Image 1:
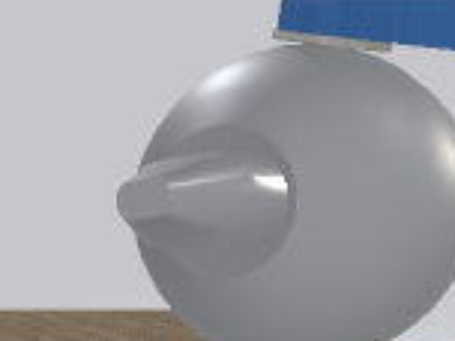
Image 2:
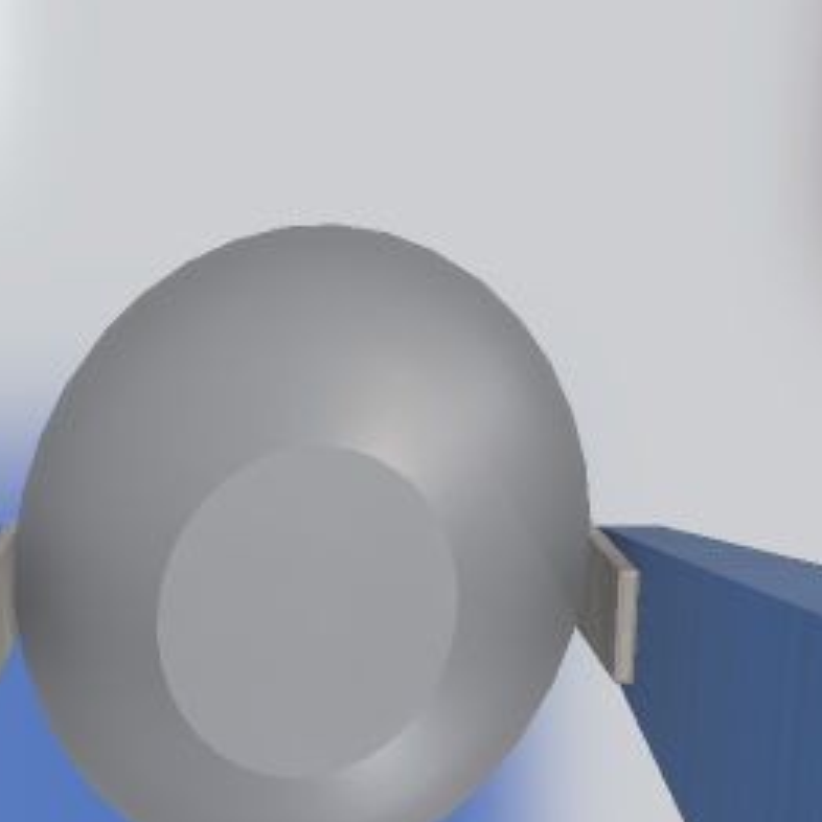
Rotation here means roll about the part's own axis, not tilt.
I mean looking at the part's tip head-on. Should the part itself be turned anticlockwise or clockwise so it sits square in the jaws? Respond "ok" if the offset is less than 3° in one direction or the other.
clockwise
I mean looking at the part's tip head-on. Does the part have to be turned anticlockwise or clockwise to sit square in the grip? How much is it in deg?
clockwise, 15°
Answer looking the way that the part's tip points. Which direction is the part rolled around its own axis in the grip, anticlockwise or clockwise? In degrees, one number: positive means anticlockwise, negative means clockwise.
-15
